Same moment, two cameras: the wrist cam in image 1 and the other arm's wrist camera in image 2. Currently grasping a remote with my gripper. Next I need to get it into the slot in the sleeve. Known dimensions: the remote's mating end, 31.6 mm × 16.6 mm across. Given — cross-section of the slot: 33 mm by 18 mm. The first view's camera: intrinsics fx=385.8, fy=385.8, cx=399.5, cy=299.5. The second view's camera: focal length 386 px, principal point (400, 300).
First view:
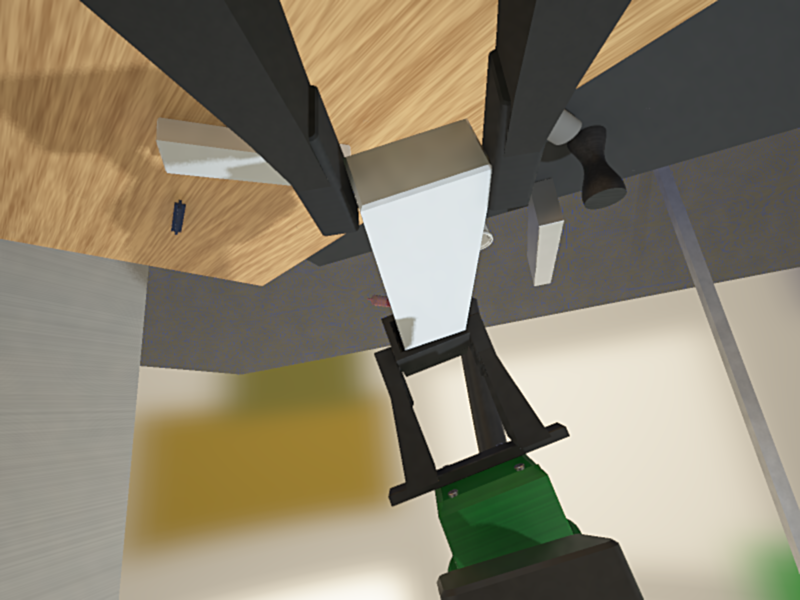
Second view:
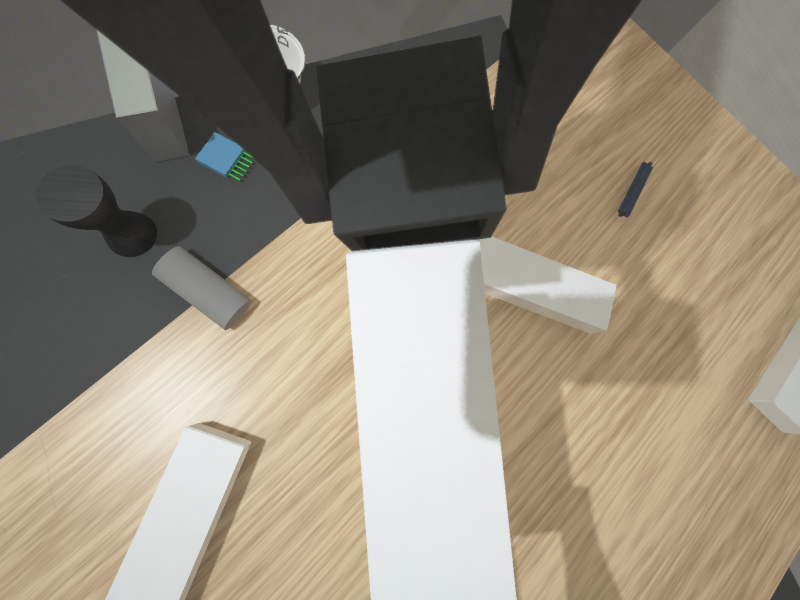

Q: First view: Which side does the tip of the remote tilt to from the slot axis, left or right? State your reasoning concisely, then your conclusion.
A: Tip at (429, 325)
50 mm back along its center line: (426, 284)
If it were straight, that would be at (422, 286)
The difference has a component of 4.2 px right
At about 2.55 px/mm, that's 4.2 / 2.55 = 1.6 mm
Its back end leans asin(1.6 / 50) = 2° that way, so its tip points left
Answer: left
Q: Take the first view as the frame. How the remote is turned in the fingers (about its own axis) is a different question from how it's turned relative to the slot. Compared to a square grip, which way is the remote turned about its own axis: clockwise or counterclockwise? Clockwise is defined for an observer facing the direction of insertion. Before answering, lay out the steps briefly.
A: Across its tip, its midline runs from (402, 334) to (457, 316)
Square in the fingers, that would run from (401, 328) to (459, 322)
So it's rolled about 13° counterclockwise
Answer: counterclockwise
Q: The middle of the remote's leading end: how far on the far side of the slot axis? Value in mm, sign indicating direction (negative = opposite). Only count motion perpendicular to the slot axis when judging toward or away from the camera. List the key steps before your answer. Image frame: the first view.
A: The first view: tip at (429, 325), slot at (424, 325)
The second view: tip at (412, 252), slot at (421, 237)
Let g be the gap along the axis, d the offset away from the first view's camera, and s the offset to the right in the first view
s ≈ 2.9 mm
In the first view it looks -0.6 mm out along the axis: 0.31 g + 0.95 d - 0.02 s = -0.6
In the second view it looks 3.5 mm out along the axis: 0.97 g + 0.24 d - 0.04 s = 3.5
Solving: g = 4.2 mm, d = -1.9 mm
Answer: -1.9
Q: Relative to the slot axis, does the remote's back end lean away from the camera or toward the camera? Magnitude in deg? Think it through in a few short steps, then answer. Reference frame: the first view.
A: If it were straight, the remote would be seen about 18° from end-on
It's seen about 19° from end-on
Its back end leans 19 - 18 = 1° away from the camera, so its tip points toward the camera
Answer: 1° away
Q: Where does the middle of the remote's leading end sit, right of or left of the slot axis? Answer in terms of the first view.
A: right
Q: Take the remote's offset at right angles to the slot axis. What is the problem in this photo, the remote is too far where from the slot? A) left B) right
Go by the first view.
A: B
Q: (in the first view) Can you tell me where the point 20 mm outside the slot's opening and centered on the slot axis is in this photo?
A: (421, 312)
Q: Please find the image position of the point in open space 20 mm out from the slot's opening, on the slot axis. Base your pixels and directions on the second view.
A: (430, 312)
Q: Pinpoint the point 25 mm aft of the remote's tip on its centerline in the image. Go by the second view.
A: (421, 349)
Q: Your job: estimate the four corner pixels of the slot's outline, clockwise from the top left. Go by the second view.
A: (352, 237), (488, 218), (480, 236), (366, 252)
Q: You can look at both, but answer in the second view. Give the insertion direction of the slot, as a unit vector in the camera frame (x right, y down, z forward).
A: [-0.12, -0.99, 0.09]
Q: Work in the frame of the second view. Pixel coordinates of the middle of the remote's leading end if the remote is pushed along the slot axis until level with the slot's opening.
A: (410, 236)
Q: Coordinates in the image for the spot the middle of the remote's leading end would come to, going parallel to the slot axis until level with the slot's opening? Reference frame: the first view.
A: (430, 328)
